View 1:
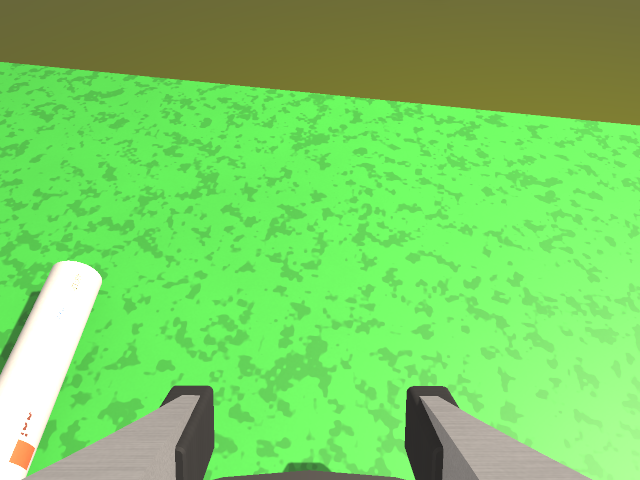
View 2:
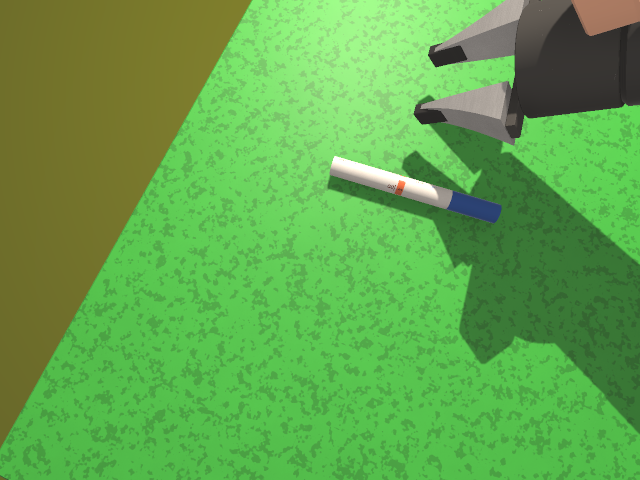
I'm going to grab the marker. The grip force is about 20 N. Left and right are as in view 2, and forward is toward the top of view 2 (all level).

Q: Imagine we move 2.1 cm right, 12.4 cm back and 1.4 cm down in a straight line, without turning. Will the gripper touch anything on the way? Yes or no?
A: Yes
